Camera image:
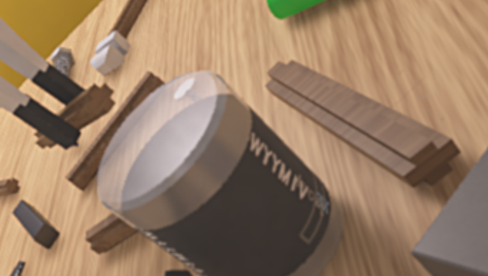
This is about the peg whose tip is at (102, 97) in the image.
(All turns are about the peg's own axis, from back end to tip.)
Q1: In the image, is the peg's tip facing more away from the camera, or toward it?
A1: Toward

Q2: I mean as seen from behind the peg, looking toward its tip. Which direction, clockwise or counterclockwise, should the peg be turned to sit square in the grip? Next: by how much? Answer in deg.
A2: 7° clockwise
